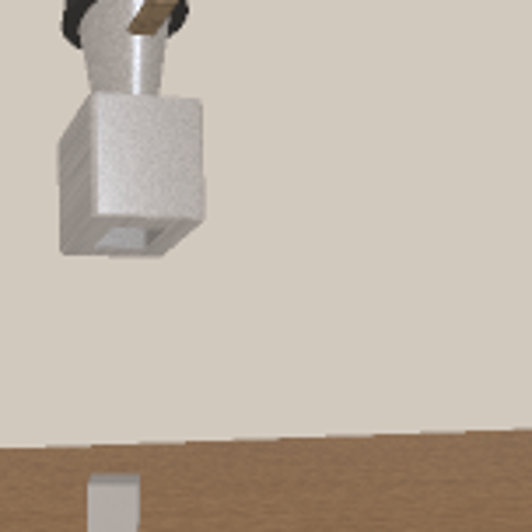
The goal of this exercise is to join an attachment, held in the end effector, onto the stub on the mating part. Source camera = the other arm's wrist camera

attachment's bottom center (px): (129, 238)
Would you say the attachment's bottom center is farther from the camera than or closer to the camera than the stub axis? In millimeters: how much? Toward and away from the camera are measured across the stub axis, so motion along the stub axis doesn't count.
Unclear from this view: somewhere between 9 mm closer and 3 mm farther. I'd look again from closer, or from another side.
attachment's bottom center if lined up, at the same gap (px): (116, 239)
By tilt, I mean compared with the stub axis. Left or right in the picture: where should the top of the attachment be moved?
Right
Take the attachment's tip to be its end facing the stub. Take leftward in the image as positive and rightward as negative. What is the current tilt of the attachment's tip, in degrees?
-2°
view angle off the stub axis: 78 degrees
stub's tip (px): (114, 479)
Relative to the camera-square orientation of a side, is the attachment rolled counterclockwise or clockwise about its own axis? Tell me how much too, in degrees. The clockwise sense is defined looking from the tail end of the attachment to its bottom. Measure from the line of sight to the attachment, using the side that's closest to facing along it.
counterclockwise, 21 degrees
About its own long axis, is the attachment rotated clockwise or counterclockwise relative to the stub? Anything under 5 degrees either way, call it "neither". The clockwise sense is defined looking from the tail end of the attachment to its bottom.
counterclockwise
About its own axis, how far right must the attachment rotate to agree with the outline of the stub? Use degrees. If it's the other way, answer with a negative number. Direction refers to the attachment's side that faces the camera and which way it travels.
-23
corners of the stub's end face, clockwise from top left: (91, 475), (140, 475), (138, 485), (87, 484)
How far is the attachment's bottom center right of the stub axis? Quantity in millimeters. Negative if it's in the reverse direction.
2
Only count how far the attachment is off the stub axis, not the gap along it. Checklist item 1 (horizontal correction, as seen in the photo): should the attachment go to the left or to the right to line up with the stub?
Left
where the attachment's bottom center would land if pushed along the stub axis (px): (126, 481)
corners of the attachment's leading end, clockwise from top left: (93, 214), (208, 219), (161, 258), (58, 255)
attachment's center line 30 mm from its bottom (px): (124, 20)
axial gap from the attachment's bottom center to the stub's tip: 34 mm
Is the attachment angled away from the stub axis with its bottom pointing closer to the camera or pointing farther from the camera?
closer
